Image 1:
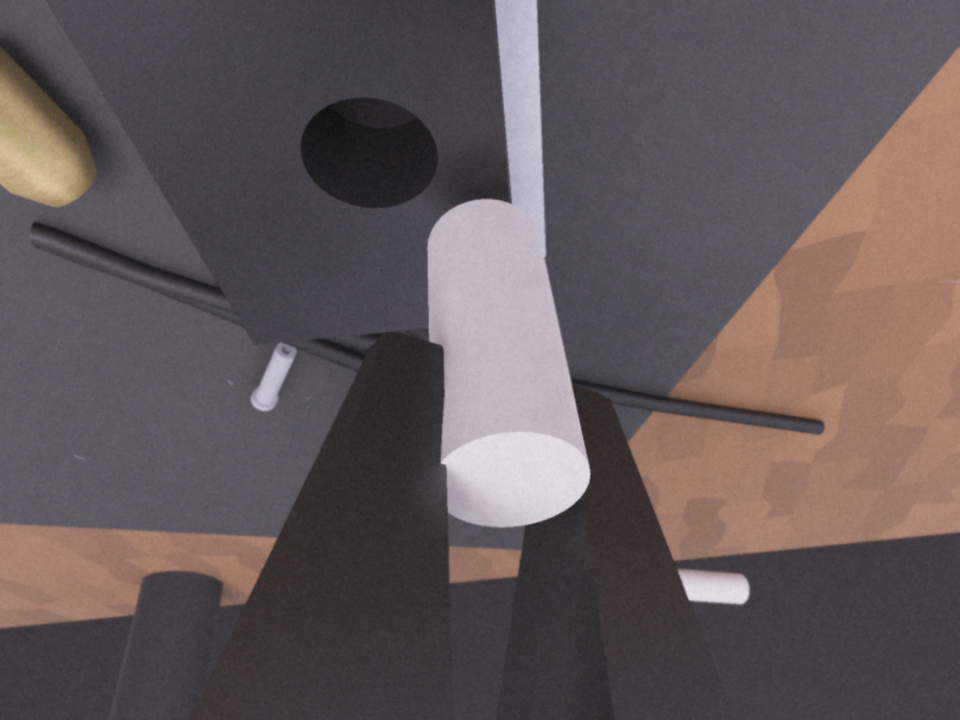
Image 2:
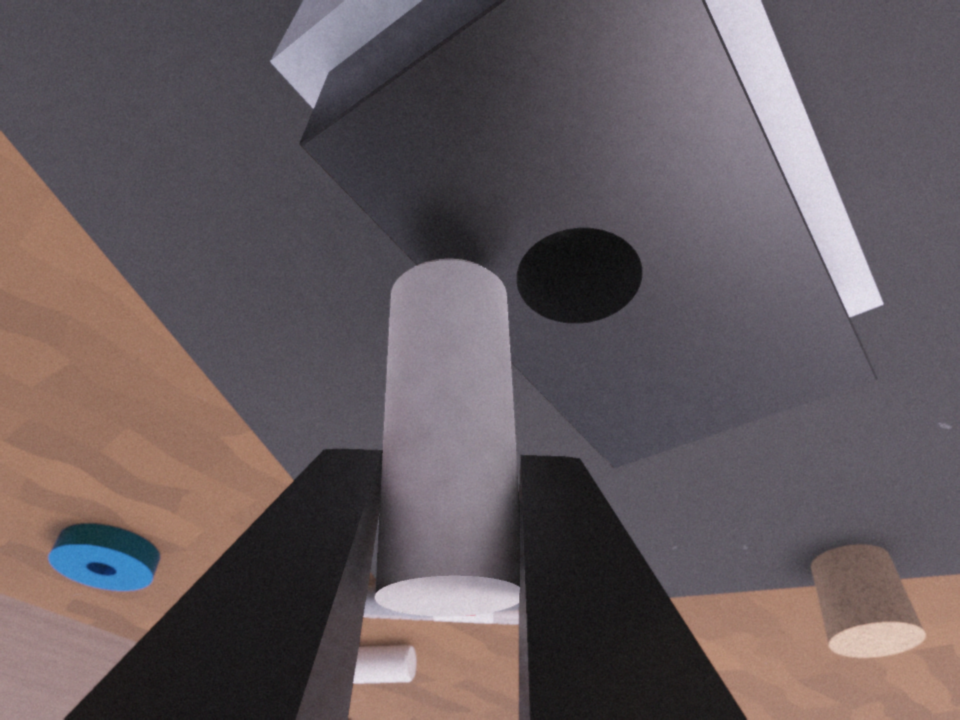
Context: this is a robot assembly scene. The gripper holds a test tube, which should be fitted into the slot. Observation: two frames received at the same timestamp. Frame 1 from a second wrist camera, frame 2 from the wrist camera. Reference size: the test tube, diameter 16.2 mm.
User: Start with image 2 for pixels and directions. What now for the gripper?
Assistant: Tilt the test tube's back end 4° to the left and 10° toward the viewer, pivoting on its leading end. Shift the test tube 18.7 mm to the right and 2.6 mm away from the viewer. Then push it straight in.
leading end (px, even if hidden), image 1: (483, 244)
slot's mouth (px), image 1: (370, 157)
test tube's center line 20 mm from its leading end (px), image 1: (494, 337)
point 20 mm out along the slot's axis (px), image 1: (361, 265)
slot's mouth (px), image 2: (578, 278)
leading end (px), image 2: (448, 293)
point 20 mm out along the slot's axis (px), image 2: (587, 380)
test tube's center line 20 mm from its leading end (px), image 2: (449, 418)
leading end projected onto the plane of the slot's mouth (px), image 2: (451, 264)
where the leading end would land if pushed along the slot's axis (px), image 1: (481, 214)
